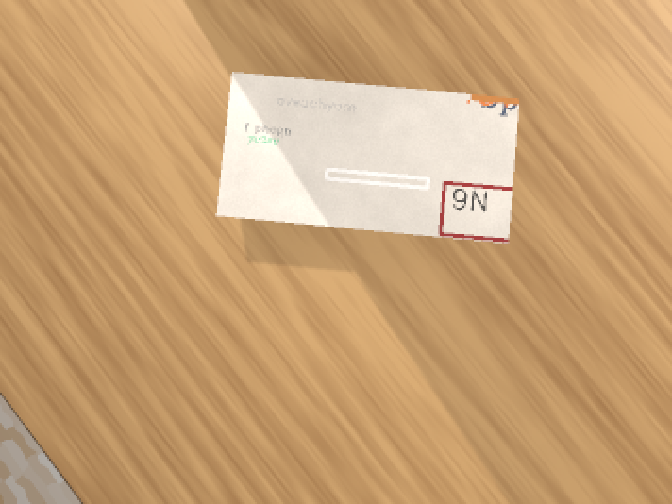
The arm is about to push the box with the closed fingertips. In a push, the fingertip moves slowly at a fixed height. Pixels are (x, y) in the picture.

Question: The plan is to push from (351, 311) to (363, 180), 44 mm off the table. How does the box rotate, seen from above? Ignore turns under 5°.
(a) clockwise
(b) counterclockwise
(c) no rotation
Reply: c
